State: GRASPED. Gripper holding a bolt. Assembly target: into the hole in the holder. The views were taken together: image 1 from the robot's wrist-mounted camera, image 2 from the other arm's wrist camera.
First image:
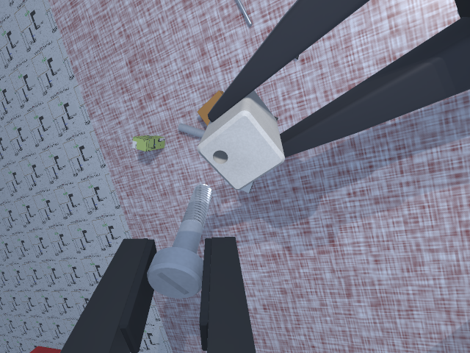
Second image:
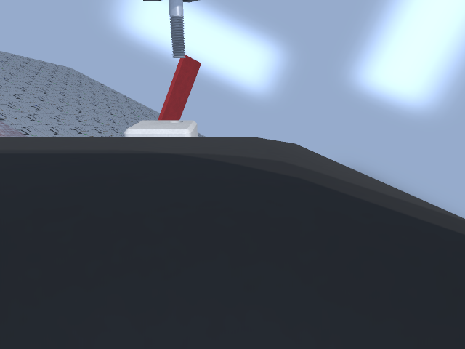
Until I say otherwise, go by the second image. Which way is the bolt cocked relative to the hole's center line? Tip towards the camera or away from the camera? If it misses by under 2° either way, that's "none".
none

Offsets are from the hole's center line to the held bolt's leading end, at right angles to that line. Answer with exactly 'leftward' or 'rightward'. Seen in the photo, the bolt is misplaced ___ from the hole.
rightward

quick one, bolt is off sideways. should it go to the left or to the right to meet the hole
to the left

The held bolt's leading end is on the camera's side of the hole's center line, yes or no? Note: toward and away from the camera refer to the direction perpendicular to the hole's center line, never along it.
Yes

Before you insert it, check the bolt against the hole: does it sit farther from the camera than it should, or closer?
Closer

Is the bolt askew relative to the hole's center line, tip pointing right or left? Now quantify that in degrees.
0°

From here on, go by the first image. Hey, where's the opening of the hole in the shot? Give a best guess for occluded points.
(220, 157)

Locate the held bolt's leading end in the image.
(203, 191)

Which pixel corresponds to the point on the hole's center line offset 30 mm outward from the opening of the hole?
(208, 202)

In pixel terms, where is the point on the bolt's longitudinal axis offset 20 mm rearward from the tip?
(187, 240)

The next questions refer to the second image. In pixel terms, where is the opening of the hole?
(176, 121)

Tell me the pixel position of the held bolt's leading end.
(179, 57)

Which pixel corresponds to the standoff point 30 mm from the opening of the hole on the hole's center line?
(171, 52)

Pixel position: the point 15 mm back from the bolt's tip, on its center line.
(176, 19)

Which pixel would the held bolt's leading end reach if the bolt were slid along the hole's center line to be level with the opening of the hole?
(182, 121)

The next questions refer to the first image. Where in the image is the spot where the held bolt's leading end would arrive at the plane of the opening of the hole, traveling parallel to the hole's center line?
(216, 151)

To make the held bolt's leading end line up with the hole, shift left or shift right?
Right

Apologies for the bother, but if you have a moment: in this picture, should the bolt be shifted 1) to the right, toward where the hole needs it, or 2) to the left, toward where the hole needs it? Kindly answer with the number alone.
1
